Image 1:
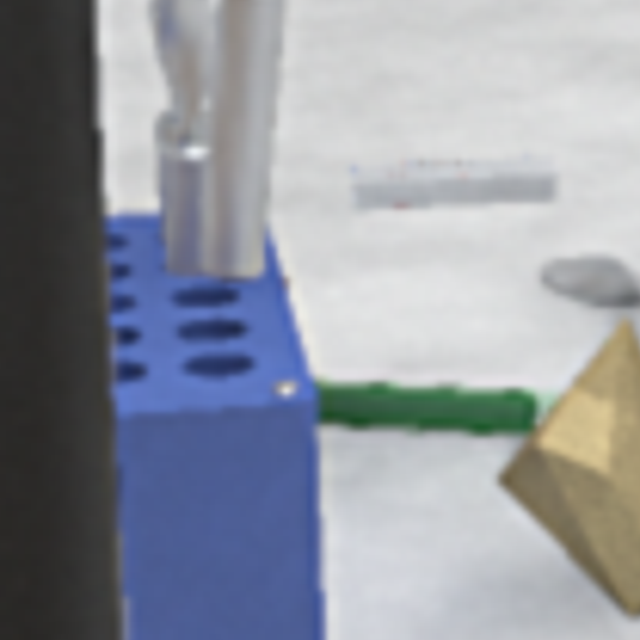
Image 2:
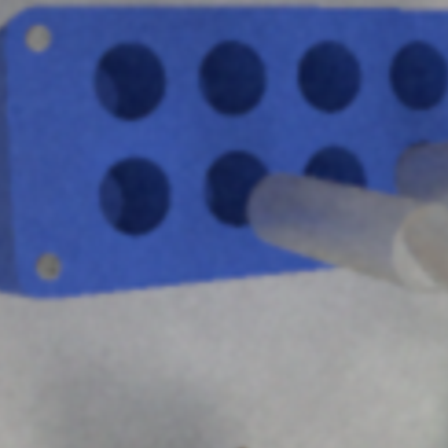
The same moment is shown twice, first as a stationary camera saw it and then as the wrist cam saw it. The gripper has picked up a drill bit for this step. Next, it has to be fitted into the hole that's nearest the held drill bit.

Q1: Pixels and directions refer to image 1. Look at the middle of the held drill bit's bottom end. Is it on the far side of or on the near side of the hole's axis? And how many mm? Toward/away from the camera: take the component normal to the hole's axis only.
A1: Far side, 3.8 mm

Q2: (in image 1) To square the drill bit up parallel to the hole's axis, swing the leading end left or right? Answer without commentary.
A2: Right
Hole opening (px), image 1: [211, 330]
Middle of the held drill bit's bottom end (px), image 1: [229, 273]
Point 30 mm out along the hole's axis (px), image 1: [203, 172]
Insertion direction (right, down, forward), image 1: [0.06, 0.93, 0.36]
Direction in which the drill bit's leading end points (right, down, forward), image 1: [-0.06, 0.93, 0.37]
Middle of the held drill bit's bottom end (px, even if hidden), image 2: [278, 208]
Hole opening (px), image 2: [237, 188]
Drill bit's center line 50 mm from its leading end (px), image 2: [415, 244]
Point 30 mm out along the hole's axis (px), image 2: [306, 181]
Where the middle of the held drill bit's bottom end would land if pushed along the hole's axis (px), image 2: [257, 209]
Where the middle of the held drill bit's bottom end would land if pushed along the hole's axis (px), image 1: [231, 322]
